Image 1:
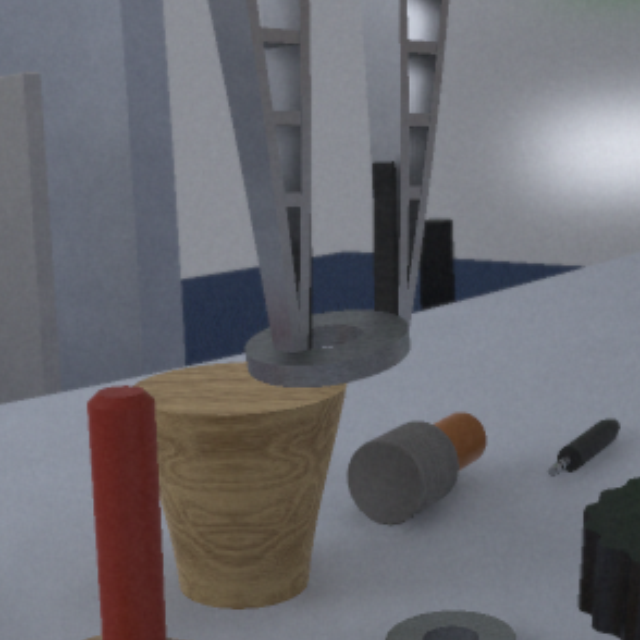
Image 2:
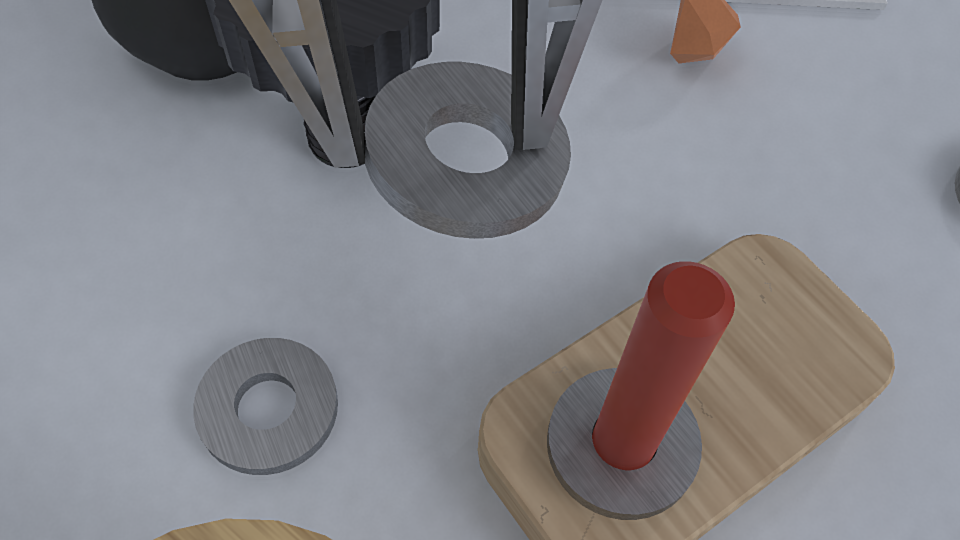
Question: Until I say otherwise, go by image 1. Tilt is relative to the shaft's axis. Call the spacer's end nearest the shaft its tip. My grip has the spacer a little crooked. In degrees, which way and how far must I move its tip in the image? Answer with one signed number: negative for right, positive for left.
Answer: 6°
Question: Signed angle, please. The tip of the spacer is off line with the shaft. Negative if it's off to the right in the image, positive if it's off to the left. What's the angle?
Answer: -6°
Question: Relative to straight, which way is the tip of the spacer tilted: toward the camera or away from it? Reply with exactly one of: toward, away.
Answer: away
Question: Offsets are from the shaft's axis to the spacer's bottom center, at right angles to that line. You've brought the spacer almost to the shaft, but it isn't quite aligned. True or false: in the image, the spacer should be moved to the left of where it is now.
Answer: True
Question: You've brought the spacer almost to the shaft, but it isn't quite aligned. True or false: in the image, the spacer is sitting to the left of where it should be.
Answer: False
